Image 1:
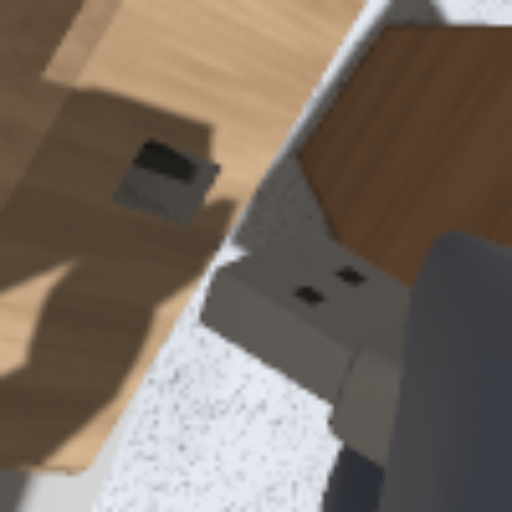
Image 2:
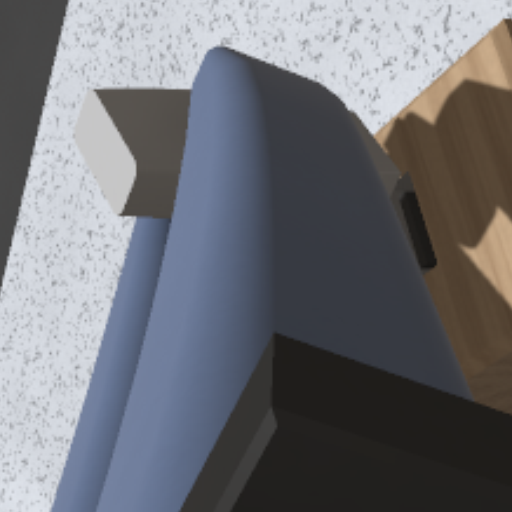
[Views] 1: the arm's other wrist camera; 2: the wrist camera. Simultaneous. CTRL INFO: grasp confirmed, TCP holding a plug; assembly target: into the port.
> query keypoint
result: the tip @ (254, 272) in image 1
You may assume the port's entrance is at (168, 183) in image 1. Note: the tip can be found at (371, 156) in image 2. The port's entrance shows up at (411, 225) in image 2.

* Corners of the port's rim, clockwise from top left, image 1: (147, 137), (224, 166), (188, 226), (109, 202)
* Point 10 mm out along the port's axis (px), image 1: (287, 260)
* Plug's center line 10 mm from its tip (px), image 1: (371, 344)
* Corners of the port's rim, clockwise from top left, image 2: (386, 189), (408, 170), (438, 264), (414, 282)
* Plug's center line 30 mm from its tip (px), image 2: (141, 151)
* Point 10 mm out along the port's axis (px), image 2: (342, 224)
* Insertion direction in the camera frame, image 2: [0.82, 0.04, 0.58]
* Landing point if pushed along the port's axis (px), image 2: (407, 158)
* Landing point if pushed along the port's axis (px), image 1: (194, 233)
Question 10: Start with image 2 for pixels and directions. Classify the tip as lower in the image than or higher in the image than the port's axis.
Higher
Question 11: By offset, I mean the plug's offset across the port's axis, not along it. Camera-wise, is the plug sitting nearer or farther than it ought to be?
farther
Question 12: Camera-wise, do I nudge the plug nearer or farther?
nearer
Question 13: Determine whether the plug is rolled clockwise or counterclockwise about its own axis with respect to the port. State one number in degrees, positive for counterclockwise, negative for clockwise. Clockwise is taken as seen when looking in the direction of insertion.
23
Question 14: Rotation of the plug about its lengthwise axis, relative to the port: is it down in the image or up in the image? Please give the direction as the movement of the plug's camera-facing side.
Up
